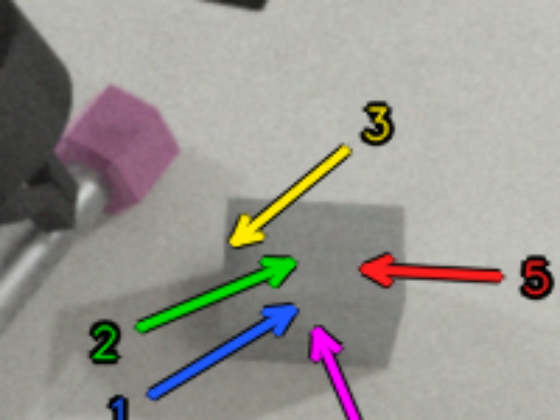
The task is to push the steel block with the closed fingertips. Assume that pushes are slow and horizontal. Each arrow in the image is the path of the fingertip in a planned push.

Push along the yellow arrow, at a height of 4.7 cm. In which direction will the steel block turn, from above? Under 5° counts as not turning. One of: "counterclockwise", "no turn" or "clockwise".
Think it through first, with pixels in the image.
The push goes from (345, 150) to (235, 241).
In the image, it goes mostly left.
The center of mass is at (309, 284). Projected to the push's height, it's at (312, 260).
The push's line passes above the center of mass.
Pushing left, above the center of mass, turns it counterclockwise.
Answer: counterclockwise
